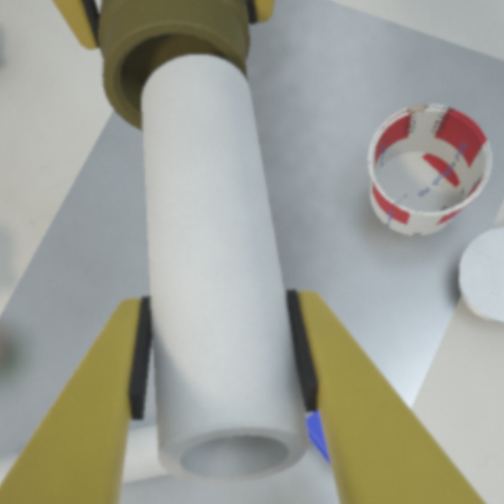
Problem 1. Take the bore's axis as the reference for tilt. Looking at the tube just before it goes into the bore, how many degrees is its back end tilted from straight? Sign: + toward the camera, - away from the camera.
+3°

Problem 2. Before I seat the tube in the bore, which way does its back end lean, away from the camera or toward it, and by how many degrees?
Toward the camera, by 3 degrees.

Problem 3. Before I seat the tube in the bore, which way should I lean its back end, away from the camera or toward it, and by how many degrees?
Away from the camera, by 3 degrees.

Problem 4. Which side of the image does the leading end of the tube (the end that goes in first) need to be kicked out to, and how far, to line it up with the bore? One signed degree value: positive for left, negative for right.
-3°

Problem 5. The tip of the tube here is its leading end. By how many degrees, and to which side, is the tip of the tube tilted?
3° to the left

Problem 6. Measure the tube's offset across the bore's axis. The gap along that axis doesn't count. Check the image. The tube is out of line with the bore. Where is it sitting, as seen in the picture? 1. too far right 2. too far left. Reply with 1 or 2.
1
